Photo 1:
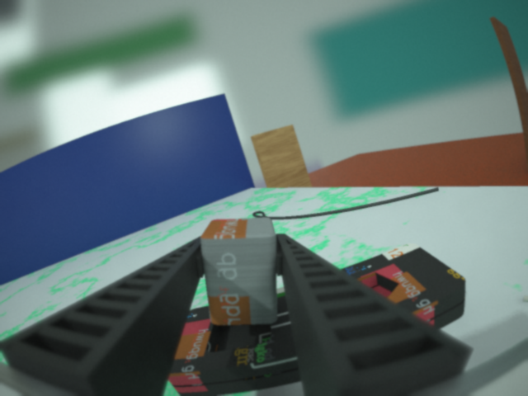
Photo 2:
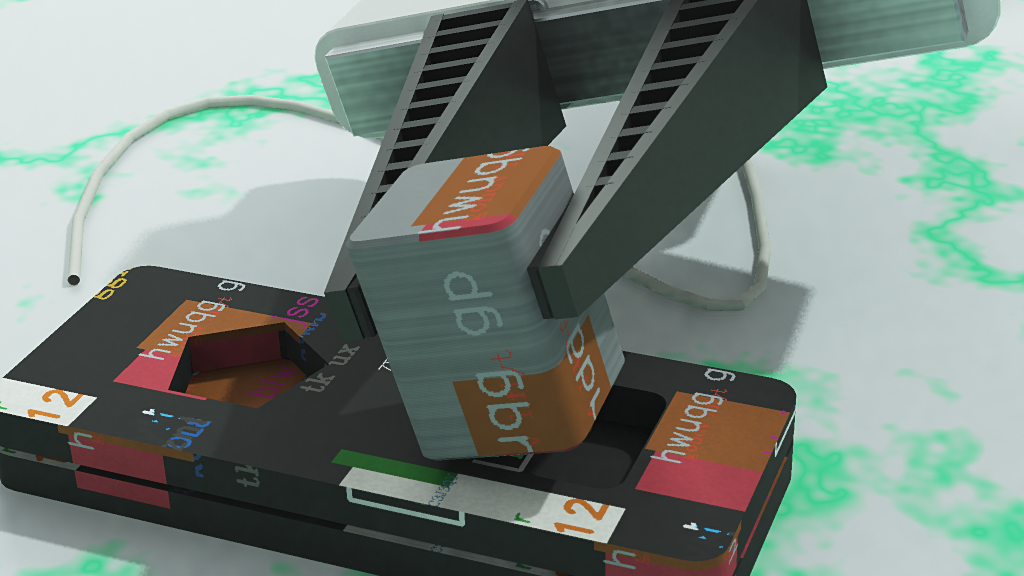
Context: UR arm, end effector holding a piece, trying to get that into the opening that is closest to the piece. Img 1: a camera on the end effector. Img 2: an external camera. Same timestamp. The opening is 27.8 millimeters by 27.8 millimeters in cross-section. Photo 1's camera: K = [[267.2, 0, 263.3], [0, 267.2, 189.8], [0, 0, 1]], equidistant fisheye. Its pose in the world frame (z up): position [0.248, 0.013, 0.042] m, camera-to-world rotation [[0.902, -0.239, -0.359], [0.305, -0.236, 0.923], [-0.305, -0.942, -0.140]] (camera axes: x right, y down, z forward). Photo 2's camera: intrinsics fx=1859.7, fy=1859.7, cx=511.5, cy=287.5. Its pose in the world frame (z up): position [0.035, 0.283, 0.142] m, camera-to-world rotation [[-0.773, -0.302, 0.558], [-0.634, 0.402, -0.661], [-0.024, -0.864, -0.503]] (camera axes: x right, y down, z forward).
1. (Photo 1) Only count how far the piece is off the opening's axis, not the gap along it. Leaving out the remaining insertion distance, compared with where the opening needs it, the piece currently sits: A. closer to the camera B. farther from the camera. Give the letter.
B
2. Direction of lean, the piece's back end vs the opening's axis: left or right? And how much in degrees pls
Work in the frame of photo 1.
15 deg right
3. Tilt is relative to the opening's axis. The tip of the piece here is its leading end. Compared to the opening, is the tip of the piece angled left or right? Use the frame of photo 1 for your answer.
Left.
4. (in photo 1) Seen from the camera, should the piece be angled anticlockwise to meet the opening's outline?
No
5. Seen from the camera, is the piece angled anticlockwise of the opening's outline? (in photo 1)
Yes
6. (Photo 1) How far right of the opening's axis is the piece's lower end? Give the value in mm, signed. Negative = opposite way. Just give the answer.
5
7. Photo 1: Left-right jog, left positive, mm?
5 mm
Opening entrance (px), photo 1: [239, 327]
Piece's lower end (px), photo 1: [244, 308]
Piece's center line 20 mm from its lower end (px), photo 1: [241, 267]
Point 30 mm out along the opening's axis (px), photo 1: [214, 269]
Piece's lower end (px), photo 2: [526, 409]
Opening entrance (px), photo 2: [562, 425]
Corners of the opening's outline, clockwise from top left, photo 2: [512, 365], [672, 395], [618, 492], [447, 457]
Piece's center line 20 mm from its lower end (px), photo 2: [488, 298]
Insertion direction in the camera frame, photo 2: [0.02, 0.86, 0.50]
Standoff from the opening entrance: 6 mm
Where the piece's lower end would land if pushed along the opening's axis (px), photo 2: [527, 440]
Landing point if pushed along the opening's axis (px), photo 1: [248, 318]
